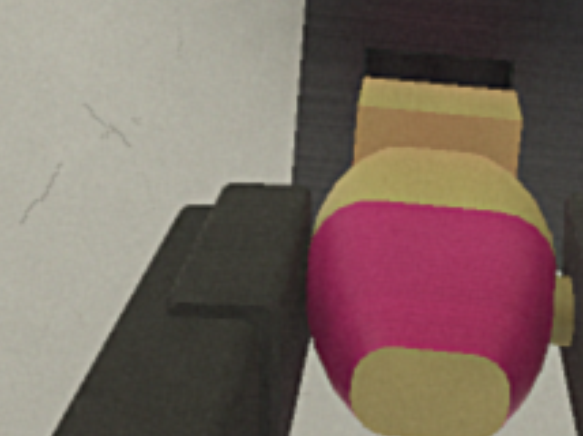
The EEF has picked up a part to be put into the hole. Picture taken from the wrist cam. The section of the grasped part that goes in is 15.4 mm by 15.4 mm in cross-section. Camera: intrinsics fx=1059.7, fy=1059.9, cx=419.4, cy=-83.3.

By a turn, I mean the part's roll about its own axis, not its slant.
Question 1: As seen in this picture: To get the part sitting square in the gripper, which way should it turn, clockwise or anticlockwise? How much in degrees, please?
anticlockwise, 4°
